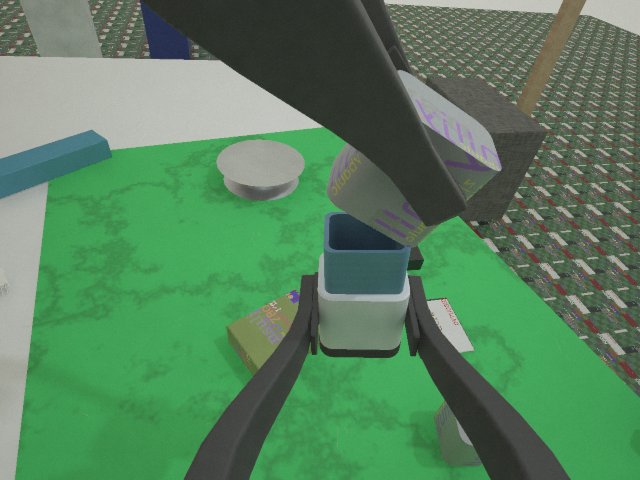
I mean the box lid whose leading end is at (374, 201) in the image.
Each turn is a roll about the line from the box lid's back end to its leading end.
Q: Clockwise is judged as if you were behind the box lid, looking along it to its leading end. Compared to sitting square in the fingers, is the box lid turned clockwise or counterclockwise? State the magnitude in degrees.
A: 7 deg clockwise

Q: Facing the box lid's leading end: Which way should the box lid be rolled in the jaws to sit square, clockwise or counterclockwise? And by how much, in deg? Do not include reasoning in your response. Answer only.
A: 7 deg clockwise

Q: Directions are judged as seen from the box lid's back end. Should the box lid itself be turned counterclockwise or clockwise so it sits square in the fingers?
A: counterclockwise
